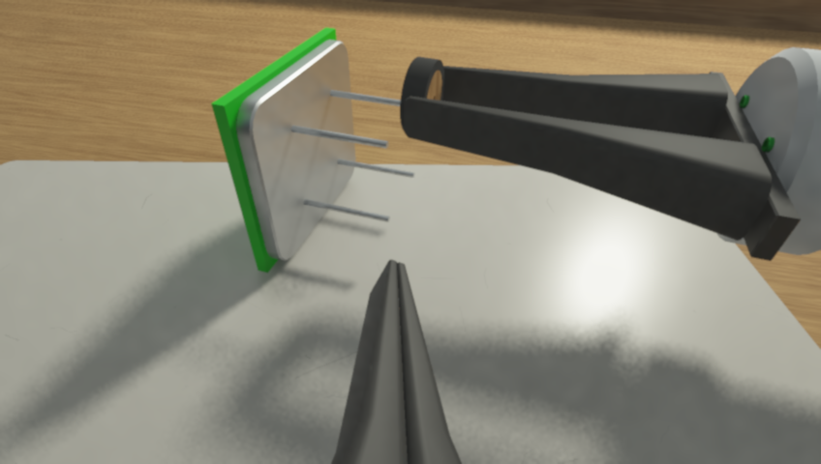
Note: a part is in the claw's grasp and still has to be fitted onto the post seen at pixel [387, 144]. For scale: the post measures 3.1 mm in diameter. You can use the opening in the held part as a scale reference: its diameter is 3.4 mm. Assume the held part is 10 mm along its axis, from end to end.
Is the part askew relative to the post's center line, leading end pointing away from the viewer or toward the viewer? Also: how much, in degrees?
Away, 1°
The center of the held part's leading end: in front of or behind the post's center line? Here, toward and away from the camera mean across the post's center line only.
Behind
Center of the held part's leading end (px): (411, 96)
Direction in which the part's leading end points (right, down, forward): [-0.95, -0.22, 0.23]
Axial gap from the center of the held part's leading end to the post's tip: 5.1 mm
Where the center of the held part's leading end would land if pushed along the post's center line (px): (400, 94)
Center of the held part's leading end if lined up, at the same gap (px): (399, 146)
